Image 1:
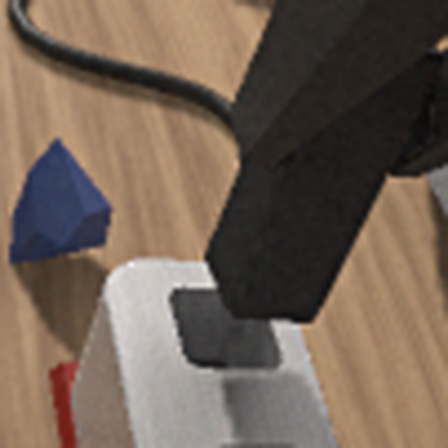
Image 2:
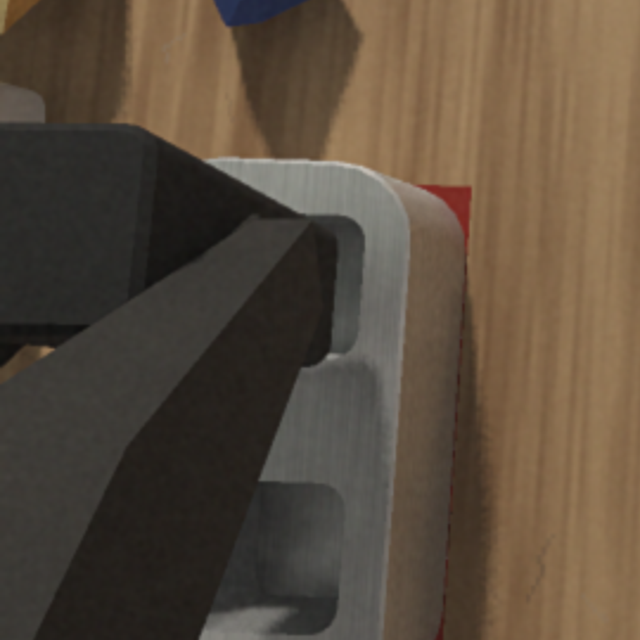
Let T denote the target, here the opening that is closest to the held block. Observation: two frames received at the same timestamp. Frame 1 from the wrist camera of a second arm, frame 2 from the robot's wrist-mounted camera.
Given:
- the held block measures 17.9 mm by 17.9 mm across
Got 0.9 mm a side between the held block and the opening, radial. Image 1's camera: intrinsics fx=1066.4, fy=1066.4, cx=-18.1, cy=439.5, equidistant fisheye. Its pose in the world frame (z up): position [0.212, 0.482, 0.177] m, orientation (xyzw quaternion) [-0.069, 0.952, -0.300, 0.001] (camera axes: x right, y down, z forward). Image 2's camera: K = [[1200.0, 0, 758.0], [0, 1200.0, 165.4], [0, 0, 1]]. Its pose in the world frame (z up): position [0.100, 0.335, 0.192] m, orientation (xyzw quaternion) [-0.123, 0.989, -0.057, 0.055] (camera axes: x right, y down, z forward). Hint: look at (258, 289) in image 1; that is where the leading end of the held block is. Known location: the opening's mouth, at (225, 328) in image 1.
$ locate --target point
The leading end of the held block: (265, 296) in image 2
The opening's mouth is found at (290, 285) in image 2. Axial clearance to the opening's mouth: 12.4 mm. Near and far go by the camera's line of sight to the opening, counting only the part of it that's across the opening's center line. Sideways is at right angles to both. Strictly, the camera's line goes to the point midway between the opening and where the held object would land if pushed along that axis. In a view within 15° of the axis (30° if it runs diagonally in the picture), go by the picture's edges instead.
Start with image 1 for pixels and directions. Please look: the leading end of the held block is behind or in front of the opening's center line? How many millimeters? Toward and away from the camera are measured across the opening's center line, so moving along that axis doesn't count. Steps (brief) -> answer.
Image 1: tip at (258, 289), opening at (225, 328)
Image 2: tip at (265, 296), opening at (290, 285)
Let g be the gap along the axis, d the offset away from image 1's camera, and s the offset to the right in image 1
s ≈ 2.4 mm
In image 1 it looks 8.6 mm out along the axis: 0.72 g + 0.69 d - 0.01 s = 8.6
In image 2 it looks 1.6 mm across the axis (down is positive): -0.86 d + 0.5 s = 1.6
Solving: g = 12.4 mm, d = -0.5 mm
Answer: in front, 0.5 mm
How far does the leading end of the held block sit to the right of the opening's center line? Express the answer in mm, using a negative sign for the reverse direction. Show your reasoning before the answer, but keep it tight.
Tip at (258, 289), opening at (225, 328)
Gap along the axis ≈ 12.4 mm
Pushed straight in, it lands at (236, 335)
Its miss has a component of 13.0 px to the right
Scale that way ≈ 5.43 px/mm
Offset = 13.0 / 5.43 = 2.4 mm
Answer: 2.4
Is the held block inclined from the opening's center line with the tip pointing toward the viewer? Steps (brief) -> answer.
Tip at (258, 289)
30 mm back along its center line: (320, 151)
If it were straight, that would be at (317, 160)
The difference has a component of 10.9 px away from the viewer
At about 3.44 px/mm, that's 10.9 / 3.44 = 3.2 mm
Its rear end leans asin(3.2 / 30) = 6° that way, so its tip points toward the viewer
Answer: yes
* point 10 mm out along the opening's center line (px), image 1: (242, 291)
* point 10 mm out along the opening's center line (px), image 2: (260, 283)
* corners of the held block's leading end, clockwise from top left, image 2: (205, 232), (334, 233), (325, 360), (193, 360)
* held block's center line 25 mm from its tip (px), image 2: (183, 271)
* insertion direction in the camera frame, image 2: [0.00, 0.12, 0.99]
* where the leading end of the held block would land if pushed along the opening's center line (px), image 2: (302, 297)
